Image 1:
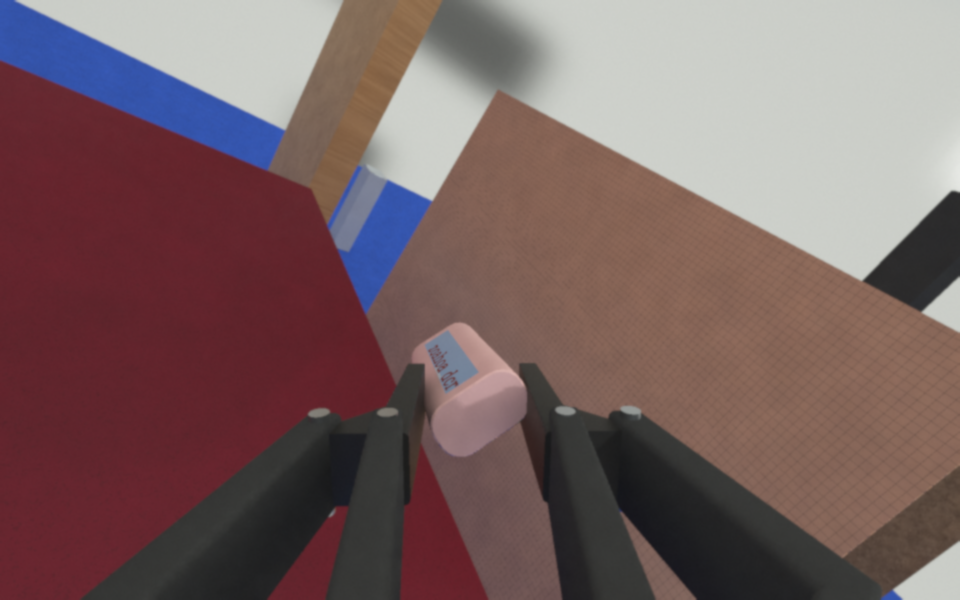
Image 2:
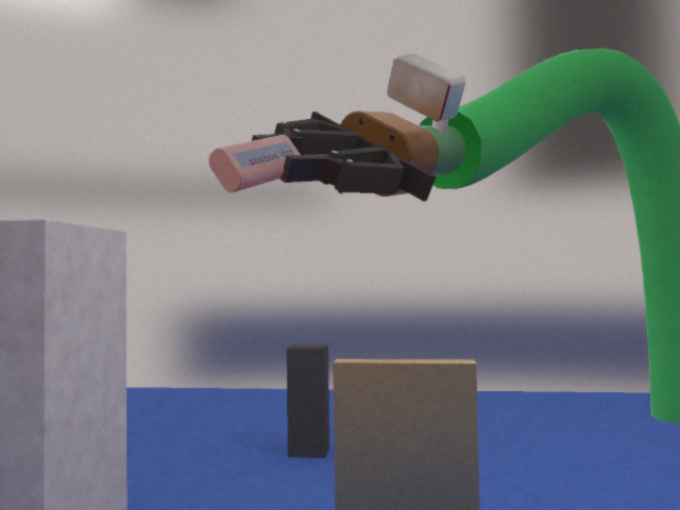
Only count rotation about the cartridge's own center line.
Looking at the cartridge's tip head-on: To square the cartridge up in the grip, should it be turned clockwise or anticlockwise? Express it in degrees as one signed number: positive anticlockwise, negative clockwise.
31.0
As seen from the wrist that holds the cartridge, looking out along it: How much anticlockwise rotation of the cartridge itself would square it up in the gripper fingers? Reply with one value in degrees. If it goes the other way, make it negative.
-31.0
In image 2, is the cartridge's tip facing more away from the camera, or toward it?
Toward
